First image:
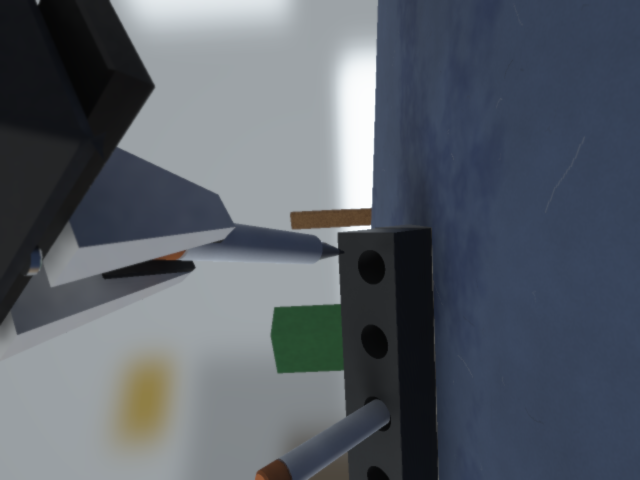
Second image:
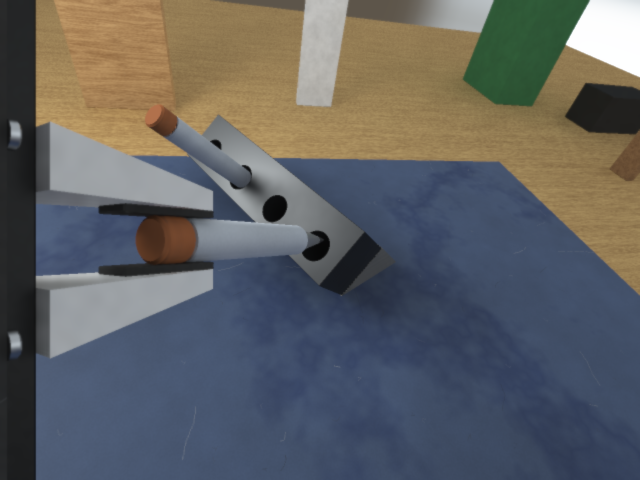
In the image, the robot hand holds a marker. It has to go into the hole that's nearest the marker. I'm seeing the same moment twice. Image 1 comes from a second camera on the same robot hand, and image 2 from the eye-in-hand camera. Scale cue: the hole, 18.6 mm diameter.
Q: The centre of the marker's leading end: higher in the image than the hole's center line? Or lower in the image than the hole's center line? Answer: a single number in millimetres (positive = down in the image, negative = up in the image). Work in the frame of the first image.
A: -10

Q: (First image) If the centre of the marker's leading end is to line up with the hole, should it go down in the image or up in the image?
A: down

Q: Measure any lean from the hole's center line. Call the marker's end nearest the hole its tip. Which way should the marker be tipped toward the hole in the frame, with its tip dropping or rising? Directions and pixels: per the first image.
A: rising

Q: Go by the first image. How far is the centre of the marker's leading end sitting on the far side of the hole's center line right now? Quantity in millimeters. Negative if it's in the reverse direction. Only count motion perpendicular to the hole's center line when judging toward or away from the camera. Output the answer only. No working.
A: +4

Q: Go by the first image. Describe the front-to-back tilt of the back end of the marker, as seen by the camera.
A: Leaning toward the camera

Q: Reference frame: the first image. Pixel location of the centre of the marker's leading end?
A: [343, 252]

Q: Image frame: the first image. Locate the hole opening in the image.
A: [371, 267]

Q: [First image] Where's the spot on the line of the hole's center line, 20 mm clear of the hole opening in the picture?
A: [344, 272]

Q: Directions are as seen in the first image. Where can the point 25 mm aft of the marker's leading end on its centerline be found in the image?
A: [315, 249]

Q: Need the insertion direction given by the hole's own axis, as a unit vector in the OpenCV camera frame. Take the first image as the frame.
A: [0.74, -0.09, 0.67]

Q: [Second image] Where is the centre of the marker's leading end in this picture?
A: [322, 240]

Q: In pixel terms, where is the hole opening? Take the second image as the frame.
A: [315, 245]

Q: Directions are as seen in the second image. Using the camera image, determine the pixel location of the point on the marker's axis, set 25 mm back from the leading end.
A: [299, 240]

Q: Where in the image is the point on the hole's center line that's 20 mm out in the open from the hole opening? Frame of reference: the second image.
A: [299, 235]

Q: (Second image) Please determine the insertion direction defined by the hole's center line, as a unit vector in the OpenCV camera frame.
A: [0.41, 0.28, 0.87]

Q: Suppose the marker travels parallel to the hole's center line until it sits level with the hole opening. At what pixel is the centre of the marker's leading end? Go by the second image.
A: [332, 246]

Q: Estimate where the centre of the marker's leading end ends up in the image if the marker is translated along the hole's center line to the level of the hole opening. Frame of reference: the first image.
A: [361, 249]

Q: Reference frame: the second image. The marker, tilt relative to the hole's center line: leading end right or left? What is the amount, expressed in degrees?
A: 3° right
